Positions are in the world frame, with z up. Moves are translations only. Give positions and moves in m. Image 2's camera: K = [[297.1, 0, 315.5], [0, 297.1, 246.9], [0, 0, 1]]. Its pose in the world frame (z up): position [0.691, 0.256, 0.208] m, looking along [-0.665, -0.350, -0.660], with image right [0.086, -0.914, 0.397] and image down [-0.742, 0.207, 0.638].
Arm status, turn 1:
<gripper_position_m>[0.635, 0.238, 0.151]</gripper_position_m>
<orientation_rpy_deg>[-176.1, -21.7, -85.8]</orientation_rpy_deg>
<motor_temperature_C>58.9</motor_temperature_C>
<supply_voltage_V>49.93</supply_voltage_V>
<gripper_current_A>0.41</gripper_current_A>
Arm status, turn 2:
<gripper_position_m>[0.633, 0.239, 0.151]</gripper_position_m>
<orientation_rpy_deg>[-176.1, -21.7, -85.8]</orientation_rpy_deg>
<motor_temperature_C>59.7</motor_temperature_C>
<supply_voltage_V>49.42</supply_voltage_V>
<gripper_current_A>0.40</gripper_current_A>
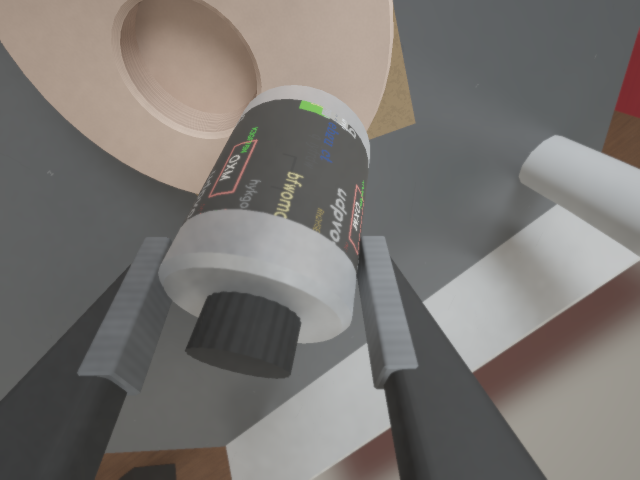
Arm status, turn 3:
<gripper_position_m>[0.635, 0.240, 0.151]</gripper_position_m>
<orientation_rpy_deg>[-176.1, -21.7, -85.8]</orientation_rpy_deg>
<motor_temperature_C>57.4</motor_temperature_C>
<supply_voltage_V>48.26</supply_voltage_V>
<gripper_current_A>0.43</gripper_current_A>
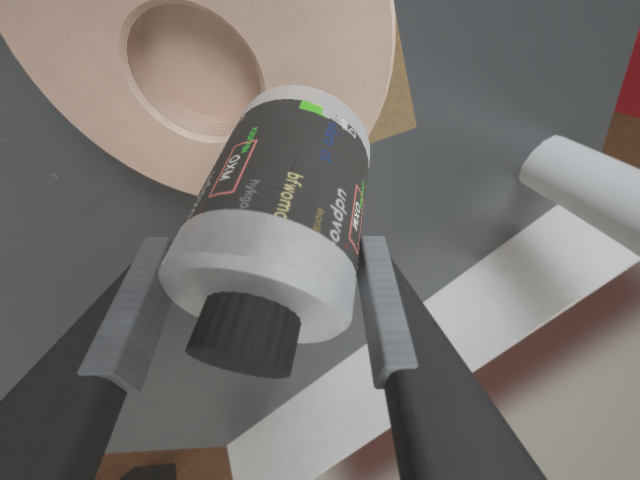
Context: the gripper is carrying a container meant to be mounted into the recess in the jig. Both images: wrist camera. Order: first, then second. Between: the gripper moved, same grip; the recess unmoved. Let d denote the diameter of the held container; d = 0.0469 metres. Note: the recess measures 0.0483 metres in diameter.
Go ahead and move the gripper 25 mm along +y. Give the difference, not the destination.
[0.000, 0.025, 0.000]

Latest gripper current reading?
0.43 A
